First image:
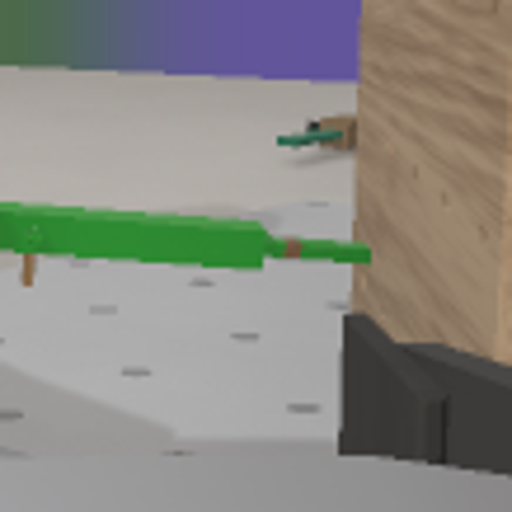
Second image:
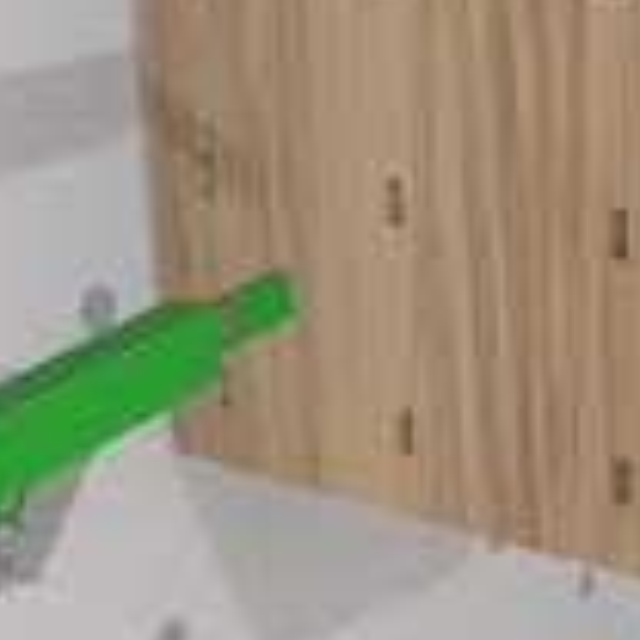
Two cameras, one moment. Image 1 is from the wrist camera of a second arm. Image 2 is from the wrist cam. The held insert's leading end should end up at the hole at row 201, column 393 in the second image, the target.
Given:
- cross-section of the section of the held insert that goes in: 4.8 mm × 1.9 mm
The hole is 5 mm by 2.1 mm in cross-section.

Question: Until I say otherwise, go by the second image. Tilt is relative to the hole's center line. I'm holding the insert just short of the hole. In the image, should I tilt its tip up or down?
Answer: Down

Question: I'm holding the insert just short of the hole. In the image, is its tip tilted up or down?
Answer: Up

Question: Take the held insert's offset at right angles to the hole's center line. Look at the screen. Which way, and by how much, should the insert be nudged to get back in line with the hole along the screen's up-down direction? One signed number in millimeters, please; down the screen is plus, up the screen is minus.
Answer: -4.7 mm

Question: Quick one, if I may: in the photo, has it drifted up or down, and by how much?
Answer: Down, 4.7 mm

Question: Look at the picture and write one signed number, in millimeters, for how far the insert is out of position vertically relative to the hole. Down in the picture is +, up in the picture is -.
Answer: +4.7 mm

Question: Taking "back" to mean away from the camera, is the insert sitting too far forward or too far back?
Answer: too far back

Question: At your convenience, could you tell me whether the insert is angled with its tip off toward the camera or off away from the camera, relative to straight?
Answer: Away
